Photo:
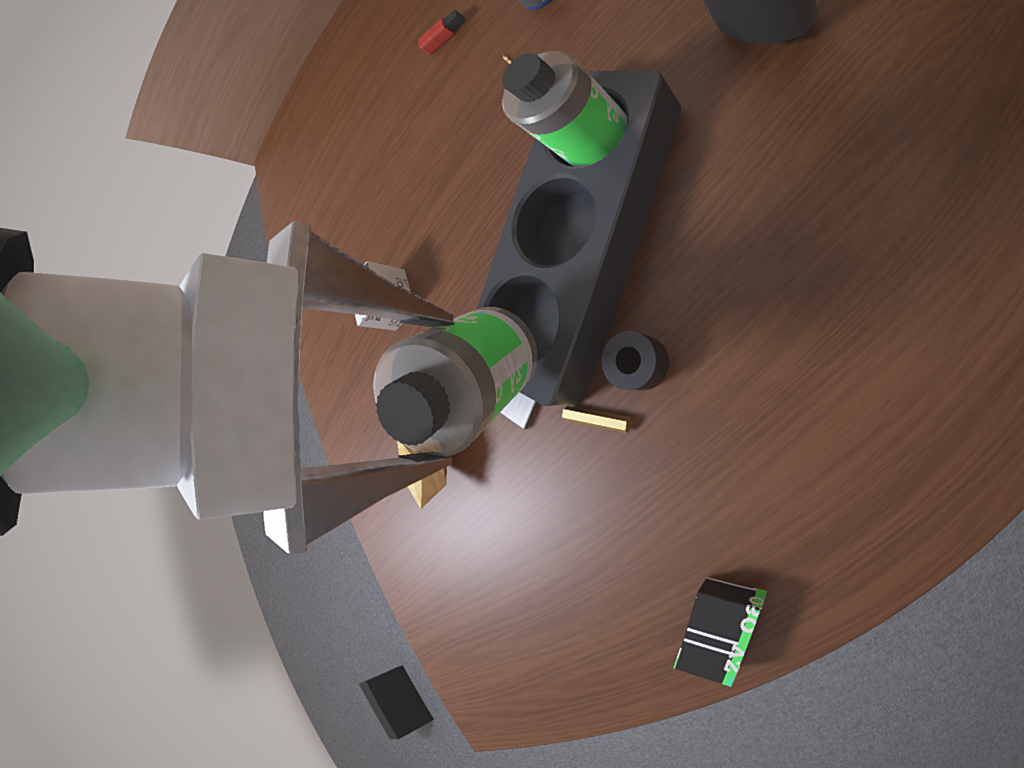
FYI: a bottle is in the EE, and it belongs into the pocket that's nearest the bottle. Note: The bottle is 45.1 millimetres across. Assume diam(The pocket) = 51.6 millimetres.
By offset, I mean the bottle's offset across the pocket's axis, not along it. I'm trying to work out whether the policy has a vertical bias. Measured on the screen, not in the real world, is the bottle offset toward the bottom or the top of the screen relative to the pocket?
Bottom
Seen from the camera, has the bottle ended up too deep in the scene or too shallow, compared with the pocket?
Too shallow
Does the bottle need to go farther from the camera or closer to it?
Farther from the camera, by 8.5 mm.
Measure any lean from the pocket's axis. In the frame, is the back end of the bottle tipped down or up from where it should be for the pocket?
down
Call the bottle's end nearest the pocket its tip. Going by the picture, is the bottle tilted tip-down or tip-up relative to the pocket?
tip-up
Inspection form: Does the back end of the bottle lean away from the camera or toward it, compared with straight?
The back end leans 22° toward the camera.
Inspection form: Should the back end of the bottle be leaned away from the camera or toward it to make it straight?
The back end should be leaned 22° away from the camera.
